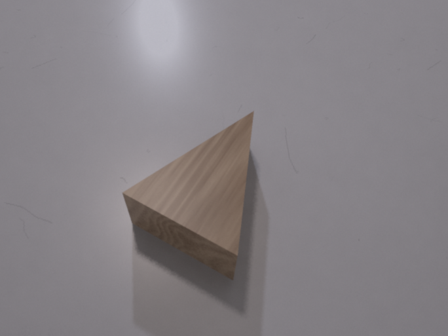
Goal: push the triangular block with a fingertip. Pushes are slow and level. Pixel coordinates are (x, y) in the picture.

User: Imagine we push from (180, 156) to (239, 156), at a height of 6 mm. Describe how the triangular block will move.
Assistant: It slides, and turns clockwise by about 20° (seen from above).
